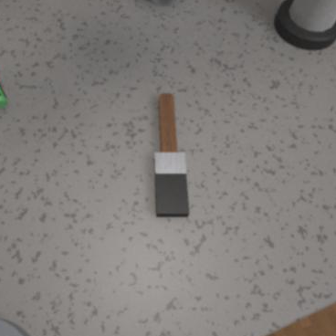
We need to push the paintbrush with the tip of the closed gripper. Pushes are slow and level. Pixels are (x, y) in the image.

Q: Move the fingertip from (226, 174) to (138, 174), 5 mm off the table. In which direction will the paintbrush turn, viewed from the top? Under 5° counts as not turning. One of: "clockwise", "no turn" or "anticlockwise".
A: clockwise
